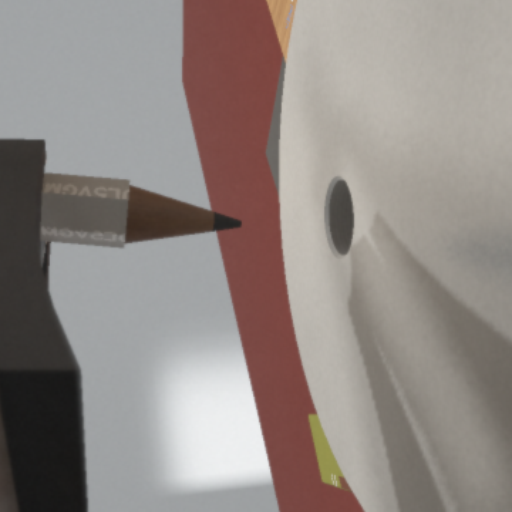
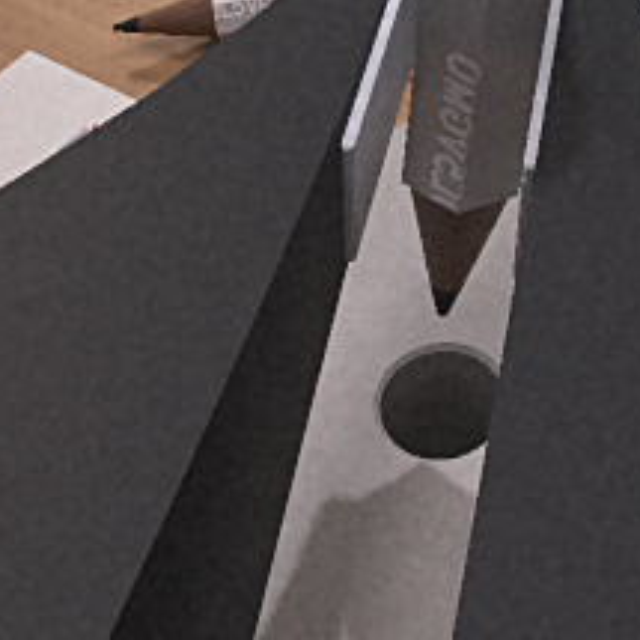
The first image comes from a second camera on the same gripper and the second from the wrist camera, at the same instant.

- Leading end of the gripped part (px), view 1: (240, 224)
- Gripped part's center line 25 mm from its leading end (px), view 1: (75, 209)

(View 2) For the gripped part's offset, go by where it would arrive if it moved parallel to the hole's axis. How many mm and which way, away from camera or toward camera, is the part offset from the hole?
1.3 mm toward the camera.

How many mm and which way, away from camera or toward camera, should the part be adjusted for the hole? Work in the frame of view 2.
1.3 mm away from the camera.
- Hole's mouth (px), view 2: (442, 400)
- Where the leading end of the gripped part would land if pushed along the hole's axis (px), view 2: (438, 413)
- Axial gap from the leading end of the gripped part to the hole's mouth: 15.0 mm

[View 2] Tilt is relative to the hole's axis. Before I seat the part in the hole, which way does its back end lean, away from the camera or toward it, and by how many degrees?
Away from the camera, by 3 degrees.

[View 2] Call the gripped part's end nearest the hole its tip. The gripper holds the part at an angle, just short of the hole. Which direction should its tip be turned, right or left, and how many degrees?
Right, 4 degrees

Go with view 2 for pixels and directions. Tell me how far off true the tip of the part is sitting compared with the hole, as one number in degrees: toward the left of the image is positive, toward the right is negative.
4°
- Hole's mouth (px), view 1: (338, 217)
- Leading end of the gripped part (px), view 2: (442, 311)
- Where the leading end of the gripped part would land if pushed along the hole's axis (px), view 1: (340, 224)
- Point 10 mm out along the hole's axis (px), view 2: (446, 334)

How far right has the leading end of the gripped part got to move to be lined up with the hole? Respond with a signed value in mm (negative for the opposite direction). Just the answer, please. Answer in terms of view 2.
0.4
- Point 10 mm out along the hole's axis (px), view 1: (272, 217)
